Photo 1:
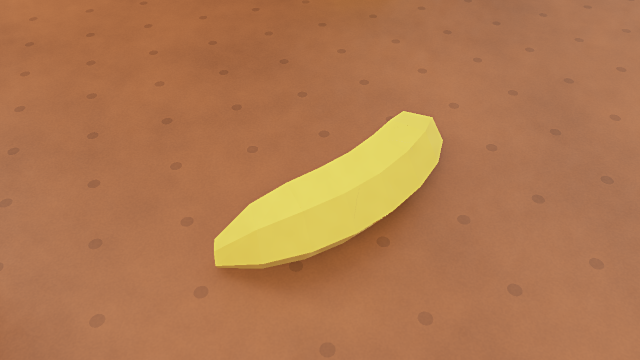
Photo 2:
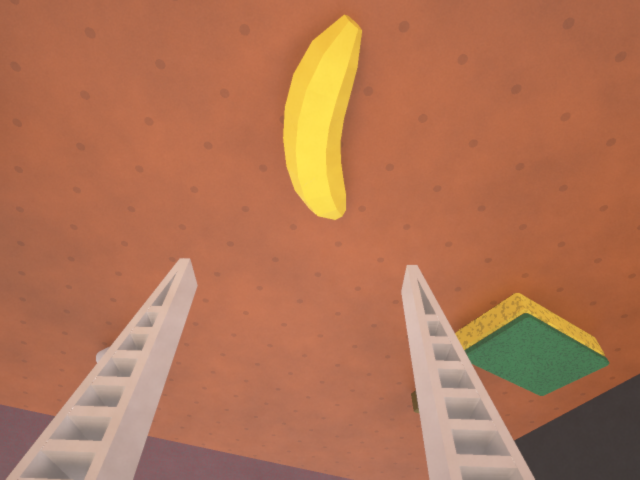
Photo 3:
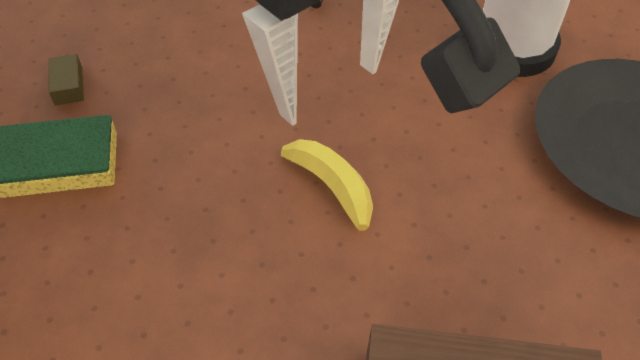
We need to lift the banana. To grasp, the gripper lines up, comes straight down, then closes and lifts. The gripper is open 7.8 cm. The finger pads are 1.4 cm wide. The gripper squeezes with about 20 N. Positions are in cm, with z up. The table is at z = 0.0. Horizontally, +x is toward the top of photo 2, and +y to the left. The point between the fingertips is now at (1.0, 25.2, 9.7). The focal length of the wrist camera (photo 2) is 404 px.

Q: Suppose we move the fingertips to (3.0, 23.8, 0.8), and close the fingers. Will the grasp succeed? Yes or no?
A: Yes

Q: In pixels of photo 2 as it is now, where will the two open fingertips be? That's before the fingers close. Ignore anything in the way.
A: (259, 121) and (413, 124)
